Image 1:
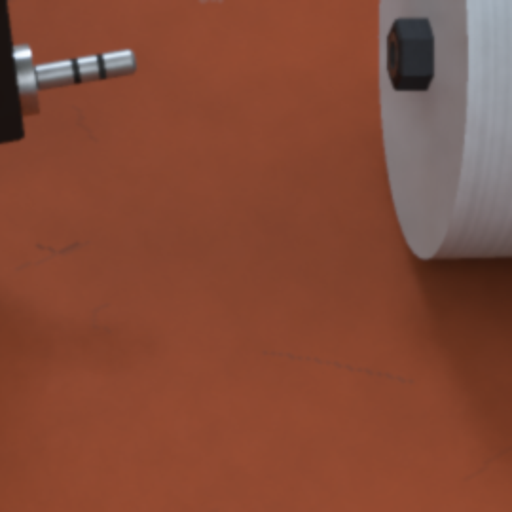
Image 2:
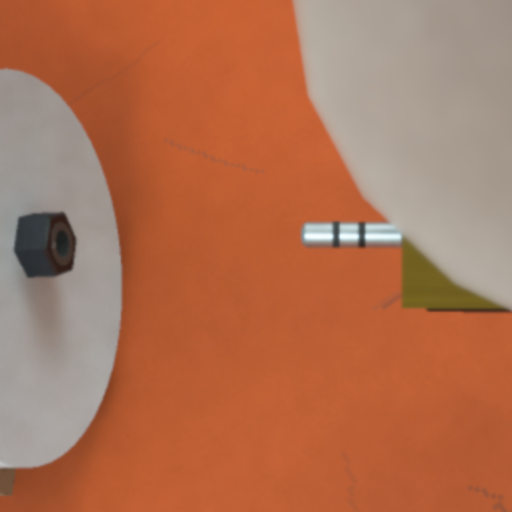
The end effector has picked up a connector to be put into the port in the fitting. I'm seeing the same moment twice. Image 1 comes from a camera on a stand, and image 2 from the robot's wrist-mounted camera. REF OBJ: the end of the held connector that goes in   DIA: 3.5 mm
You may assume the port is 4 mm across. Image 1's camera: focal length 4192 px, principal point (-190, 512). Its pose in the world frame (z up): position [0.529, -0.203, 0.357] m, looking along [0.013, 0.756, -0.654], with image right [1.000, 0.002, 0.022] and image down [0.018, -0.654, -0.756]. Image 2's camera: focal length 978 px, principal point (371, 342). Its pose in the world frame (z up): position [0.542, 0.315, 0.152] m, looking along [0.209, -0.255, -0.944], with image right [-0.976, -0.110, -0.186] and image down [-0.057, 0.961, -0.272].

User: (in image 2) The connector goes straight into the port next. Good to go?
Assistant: No. Tilt the connector's tail end 2 deg toward the top of the picture and 9 deg to the near side, pivoting on its tip. Then slide it straight in.
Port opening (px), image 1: (393, 55)
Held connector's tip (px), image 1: (134, 61)
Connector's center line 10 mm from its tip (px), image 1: (62, 73)
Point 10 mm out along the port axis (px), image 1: (320, 56)
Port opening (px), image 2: (62, 243)
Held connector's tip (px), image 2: (302, 234)
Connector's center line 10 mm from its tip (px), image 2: (375, 234)
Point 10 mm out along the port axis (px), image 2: (127, 241)
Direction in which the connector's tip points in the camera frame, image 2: [-1.00, -0.01, 0.03]
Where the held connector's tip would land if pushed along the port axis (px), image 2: (62, 243)
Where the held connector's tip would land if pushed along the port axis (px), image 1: (393, 54)

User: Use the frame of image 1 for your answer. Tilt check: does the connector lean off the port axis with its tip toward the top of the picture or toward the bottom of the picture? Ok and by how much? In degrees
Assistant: 8 deg up

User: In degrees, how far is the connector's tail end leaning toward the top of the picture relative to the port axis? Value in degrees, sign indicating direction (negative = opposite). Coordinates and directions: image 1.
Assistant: -8
